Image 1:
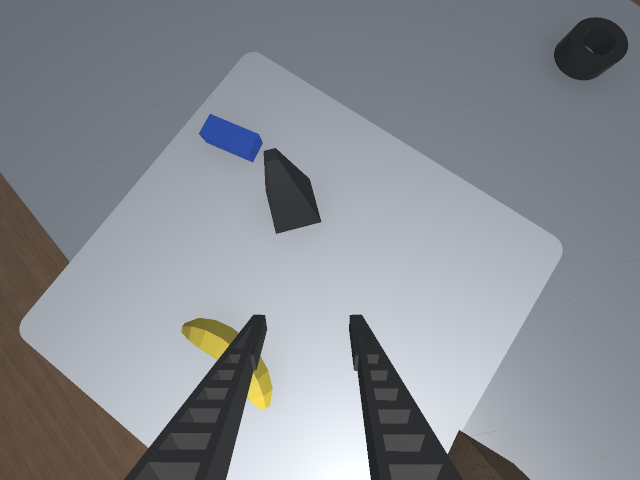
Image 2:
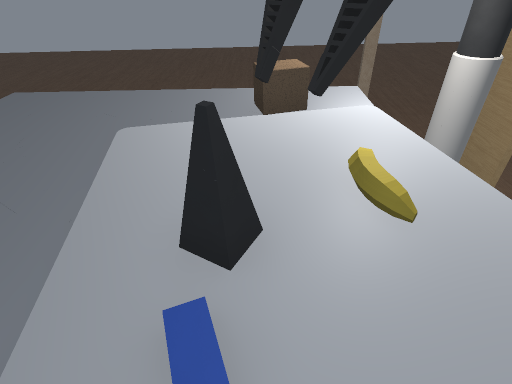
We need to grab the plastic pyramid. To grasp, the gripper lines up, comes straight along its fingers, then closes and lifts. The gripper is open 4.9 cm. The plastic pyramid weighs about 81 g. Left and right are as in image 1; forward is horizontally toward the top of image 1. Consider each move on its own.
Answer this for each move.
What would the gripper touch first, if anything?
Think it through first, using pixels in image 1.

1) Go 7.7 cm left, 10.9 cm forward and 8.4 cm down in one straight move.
Path of the gripper's tip: [307, 321] to [236, 192]
Height above the table: 8.9 cm to 0.6 cm
After 10.7 cm, a finger hits the plastic pyramid at [280, 215].
Answer: The plastic pyramid

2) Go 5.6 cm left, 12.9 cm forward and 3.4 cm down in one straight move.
Path of the gripper's tip: [307, 321] to [241, 147]
Height above the table: 8.9 cm to 5.6 cm
After 9.6 cm, a finger hits the plastic pyramid at [293, 188].
Answer: The plastic pyramid

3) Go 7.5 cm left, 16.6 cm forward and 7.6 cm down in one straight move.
Path of the gripper's tip: [307, 321] to [238, 134]
Height above the table: 8.9 cm to 1.3 cm
After 9.7 cm, a finger hits the plastic pyramid at [296, 199].
Answer: The plastic pyramid
